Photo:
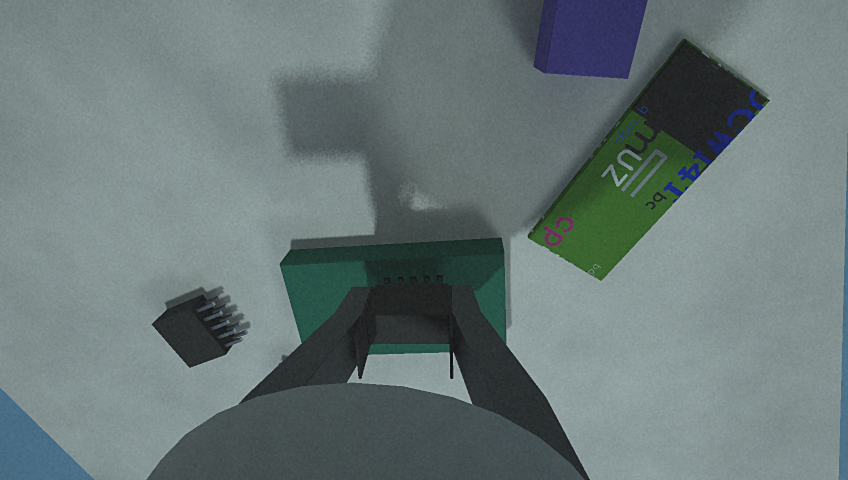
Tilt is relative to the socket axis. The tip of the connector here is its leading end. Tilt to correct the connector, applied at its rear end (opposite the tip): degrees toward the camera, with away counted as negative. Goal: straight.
-6°
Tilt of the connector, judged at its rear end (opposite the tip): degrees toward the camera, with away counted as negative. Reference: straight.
6°
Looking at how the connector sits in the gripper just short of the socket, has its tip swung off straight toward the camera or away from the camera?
Its tip has swung 6° away from the camera.
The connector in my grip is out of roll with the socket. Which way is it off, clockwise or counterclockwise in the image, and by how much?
Clockwise, by 4°.
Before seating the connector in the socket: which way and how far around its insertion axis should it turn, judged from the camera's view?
counterclockwise 4°
